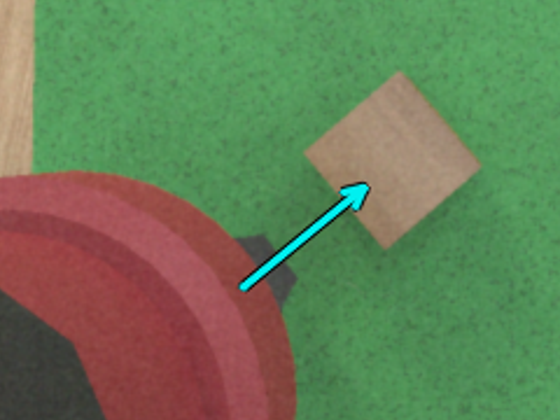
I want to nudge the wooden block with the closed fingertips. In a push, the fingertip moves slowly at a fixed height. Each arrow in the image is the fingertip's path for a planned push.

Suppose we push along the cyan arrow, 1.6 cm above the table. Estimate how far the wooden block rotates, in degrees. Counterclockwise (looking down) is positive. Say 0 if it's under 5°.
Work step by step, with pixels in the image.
The push goes from (243, 286) to (363, 187).
In the image, it goes mostly right.
The center of mass is at (397, 158).
The push's line passes through the center of mass.
Pushing right, through the center of mass, slides it with almost no turn.
Answer: 0
